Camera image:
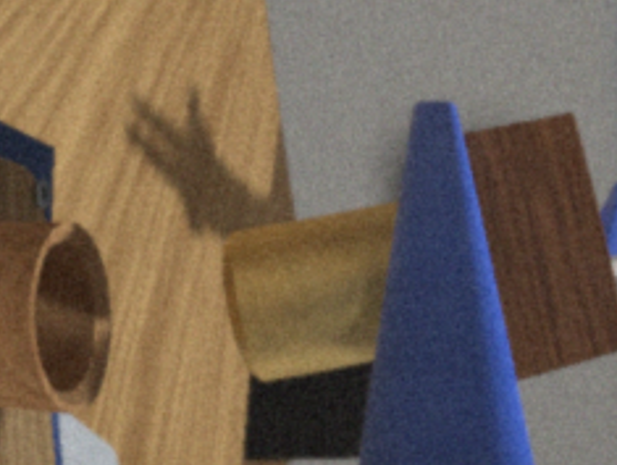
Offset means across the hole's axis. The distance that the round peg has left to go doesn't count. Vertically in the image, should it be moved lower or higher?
Lower

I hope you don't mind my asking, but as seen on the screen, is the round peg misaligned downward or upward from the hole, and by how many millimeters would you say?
Upward, 1.9 mm

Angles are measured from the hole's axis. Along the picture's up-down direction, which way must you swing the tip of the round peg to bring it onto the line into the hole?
Upward

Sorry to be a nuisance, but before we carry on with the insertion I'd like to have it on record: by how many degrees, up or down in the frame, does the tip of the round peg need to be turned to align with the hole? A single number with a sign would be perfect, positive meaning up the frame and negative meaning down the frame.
+8.8°

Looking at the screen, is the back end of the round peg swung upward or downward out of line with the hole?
upward

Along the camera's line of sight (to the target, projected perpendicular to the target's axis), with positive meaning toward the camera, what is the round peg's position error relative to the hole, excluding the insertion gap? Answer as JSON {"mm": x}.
{"mm": -1.7}

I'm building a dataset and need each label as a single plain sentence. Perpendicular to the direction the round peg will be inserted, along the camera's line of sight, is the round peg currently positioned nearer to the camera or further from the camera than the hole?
It is positioned further from the camera.

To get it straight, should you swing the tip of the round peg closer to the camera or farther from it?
farther

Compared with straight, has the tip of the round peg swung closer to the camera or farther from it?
closer
